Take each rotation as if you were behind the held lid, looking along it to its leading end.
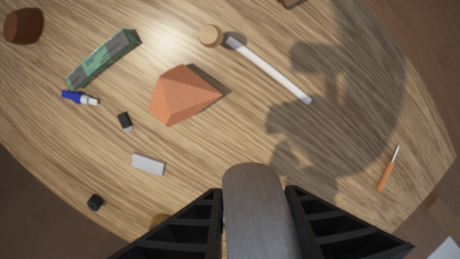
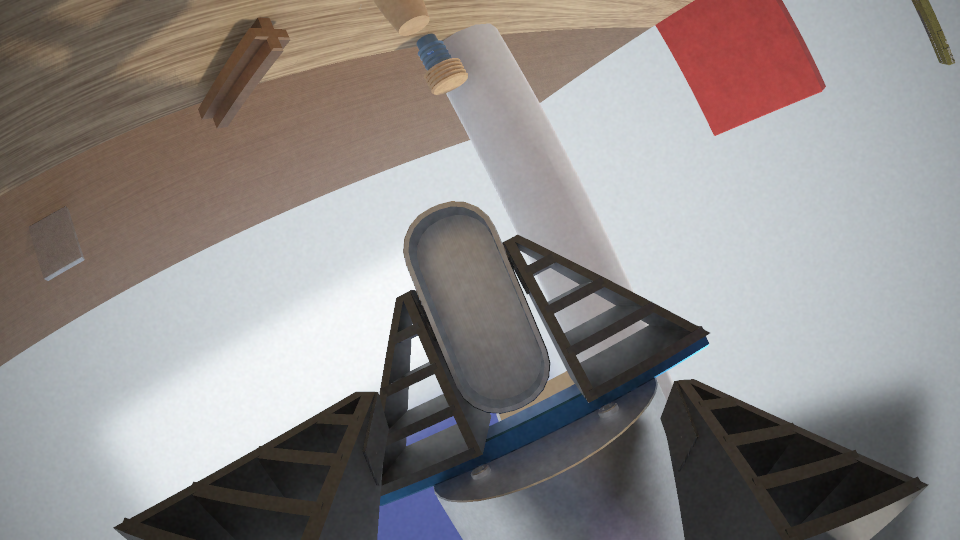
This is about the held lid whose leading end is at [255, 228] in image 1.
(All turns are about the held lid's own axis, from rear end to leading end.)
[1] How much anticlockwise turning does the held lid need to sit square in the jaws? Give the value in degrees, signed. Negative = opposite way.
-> -4
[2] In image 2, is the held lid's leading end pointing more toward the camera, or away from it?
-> toward
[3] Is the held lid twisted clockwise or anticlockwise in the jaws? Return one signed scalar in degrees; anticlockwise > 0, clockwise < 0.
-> 4
